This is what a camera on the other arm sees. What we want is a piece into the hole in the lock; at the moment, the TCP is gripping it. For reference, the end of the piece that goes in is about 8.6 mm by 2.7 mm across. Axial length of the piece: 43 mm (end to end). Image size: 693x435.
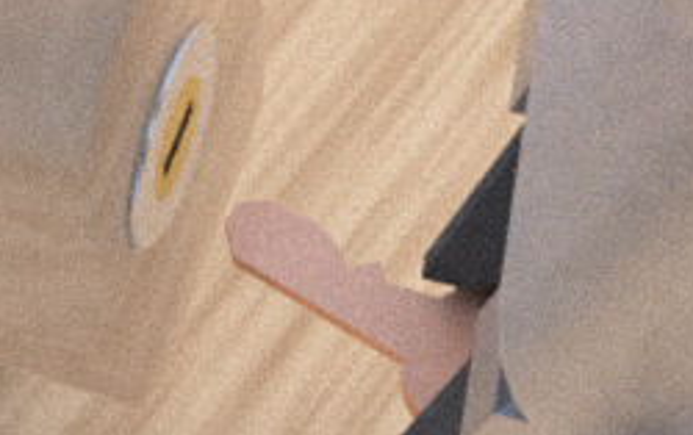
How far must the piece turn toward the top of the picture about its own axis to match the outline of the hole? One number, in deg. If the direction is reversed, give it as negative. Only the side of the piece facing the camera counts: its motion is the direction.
1

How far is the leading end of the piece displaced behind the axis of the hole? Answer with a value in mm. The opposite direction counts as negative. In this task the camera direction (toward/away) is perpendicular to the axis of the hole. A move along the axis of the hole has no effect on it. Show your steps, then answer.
Tip at (231, 216), hole at (177, 138)
Gap along the axis ≈ 7.4 mm
Pushed straight in, it lands at (169, 197)
Its miss has a component of 8.5 px away from the viewer
Scale that way ≈ 1.91 px/mm
Offset = 8.5 / 1.91 = 4.5 mm
So: 4.5

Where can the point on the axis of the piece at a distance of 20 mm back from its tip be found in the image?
(383, 307)

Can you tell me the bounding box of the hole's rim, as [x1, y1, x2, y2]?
[162, 96, 192, 180]

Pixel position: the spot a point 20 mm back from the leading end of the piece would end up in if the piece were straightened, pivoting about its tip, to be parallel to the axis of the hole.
(402, 267)

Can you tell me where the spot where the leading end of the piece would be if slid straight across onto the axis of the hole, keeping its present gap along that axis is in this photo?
(241, 157)
